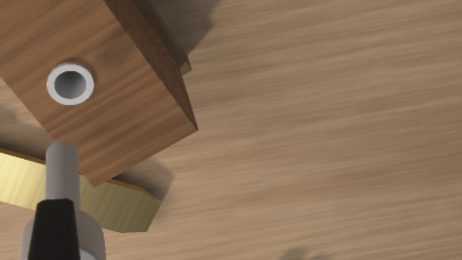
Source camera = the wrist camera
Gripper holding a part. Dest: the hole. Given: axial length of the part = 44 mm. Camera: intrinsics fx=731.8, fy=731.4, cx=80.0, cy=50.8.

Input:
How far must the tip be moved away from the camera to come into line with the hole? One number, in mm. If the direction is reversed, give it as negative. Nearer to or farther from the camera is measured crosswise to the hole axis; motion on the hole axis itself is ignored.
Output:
-11.0
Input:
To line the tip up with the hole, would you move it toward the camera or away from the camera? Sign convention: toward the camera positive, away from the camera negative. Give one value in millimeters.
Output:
11.0
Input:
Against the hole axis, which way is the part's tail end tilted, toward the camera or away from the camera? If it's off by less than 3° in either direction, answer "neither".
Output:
toward
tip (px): (62, 155)
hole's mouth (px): (70, 85)
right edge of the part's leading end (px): (78, 155)
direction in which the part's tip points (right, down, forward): [-0.02, -0.36, 0.93]
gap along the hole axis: 12.5 mm
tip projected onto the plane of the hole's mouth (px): (62, 124)
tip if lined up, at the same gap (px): (71, 113)
